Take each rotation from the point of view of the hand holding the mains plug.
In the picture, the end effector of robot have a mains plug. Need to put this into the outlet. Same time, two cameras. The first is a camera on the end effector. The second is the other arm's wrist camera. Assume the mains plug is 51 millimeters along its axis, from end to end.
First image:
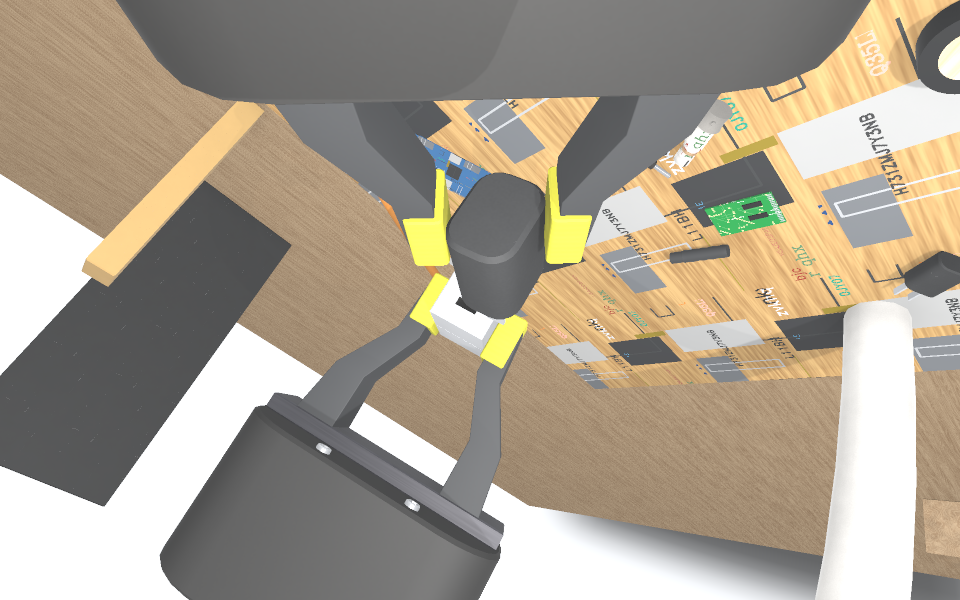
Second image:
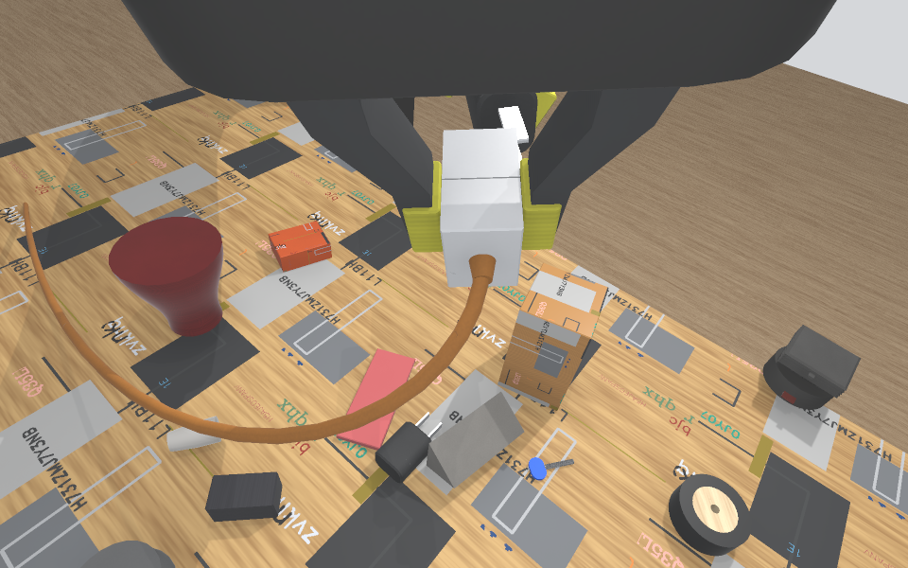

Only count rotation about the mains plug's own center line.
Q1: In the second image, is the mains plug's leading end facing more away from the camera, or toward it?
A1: Toward
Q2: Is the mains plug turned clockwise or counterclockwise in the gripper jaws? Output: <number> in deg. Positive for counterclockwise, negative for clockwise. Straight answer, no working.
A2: -30
